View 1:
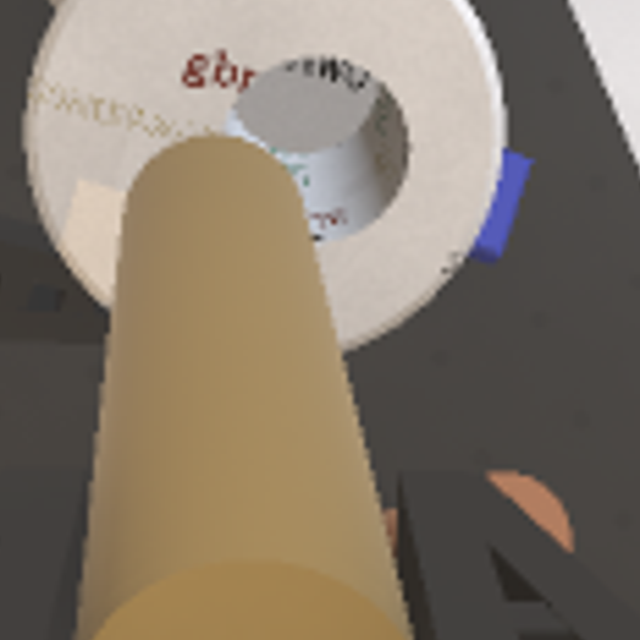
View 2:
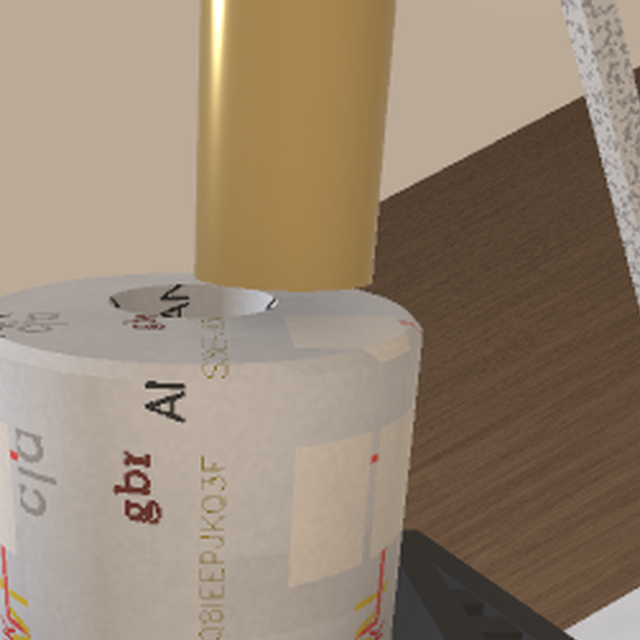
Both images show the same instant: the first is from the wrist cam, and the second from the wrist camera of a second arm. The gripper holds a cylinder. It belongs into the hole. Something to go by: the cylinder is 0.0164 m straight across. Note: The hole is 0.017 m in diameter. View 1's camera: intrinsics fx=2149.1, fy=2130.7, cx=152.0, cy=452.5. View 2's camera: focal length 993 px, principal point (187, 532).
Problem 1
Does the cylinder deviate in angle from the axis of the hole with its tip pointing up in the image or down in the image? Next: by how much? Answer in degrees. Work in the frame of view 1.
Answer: up, 1.2°
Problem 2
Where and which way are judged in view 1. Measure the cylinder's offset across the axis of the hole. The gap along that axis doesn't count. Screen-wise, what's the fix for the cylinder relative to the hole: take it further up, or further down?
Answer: Take it further up on the screen.
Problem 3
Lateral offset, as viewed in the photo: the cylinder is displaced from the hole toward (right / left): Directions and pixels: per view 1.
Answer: Left
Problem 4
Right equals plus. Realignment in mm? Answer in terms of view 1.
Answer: 9.0 mm
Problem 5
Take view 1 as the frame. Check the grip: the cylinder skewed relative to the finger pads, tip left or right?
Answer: left
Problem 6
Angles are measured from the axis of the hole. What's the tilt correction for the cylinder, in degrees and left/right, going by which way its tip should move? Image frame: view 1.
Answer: 1.8° right
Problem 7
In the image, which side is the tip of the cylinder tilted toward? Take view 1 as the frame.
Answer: Left
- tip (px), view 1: (213, 224)
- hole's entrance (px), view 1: (315, 151)
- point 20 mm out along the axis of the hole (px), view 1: (322, 194)
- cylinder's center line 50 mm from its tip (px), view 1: (225, 393)
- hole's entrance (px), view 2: (192, 300)
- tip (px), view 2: (282, 277)
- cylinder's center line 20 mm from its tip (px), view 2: (295, 38)
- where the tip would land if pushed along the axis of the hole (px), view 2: (280, 315)
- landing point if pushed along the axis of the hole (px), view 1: (214, 216)
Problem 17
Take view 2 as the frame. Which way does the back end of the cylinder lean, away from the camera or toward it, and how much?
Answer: Away from the camera, 2.1 degrees.
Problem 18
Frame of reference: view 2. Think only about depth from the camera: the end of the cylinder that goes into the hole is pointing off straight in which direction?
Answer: Toward the camera
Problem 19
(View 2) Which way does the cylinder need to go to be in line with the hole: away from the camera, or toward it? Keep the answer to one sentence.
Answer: It needs to go away from the camera.
